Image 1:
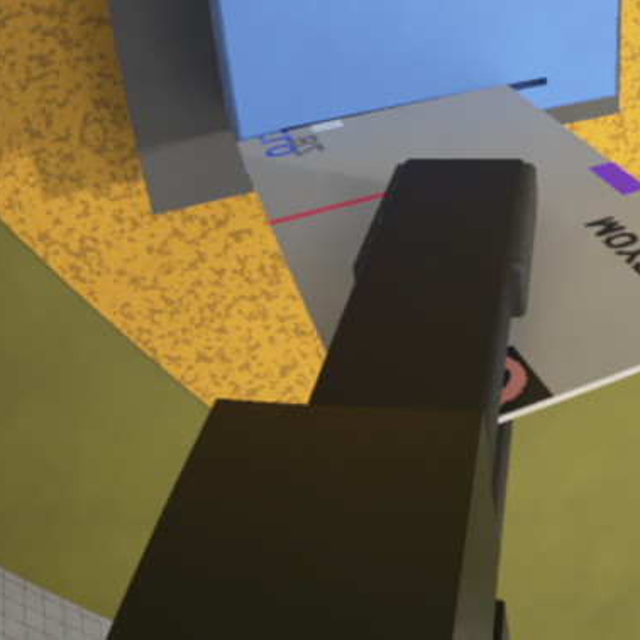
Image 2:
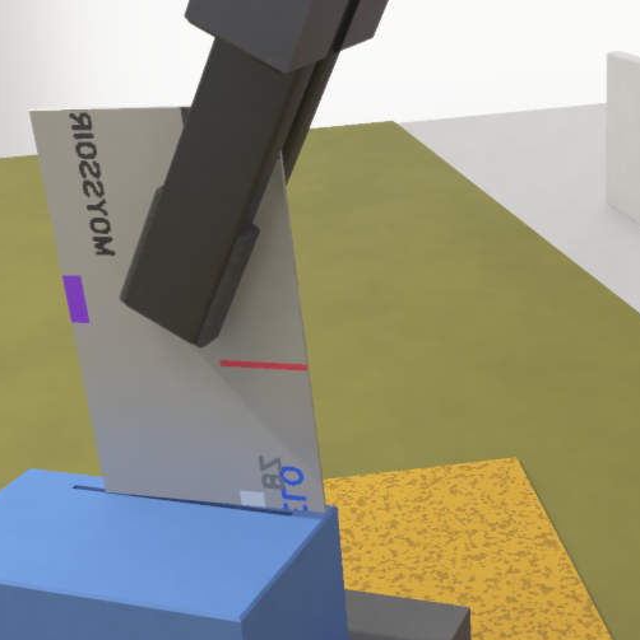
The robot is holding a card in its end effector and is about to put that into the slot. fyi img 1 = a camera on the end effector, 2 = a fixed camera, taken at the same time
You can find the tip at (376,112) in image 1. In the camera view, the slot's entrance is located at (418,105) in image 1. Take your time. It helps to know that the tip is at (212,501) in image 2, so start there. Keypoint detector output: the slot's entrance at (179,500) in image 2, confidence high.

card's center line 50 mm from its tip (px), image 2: (177,284)
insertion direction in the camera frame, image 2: [0.05, 0.92, 0.39]

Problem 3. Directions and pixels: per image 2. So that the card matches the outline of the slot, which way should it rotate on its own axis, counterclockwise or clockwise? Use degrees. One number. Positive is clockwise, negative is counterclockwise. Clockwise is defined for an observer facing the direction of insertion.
0
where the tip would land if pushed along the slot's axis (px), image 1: (375,111)
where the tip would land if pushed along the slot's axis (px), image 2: (213,505)
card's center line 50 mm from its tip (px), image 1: (481,231)
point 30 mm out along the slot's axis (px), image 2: (161,375)
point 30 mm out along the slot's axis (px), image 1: (474,167)

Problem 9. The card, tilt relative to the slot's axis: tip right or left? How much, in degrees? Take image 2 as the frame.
right, 2°
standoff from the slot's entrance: 1.0 mm

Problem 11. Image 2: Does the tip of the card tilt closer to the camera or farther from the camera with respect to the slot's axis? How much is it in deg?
closer, 1°

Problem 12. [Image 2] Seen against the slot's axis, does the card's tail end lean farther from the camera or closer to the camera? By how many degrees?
farther, 1°
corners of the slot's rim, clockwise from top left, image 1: (282,128), (544,77), (544,85), (283,137)

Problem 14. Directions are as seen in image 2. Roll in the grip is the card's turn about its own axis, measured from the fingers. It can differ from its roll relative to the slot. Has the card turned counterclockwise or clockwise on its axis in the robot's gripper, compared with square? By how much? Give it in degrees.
0°

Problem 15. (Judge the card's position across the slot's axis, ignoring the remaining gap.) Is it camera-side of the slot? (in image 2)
Yes.
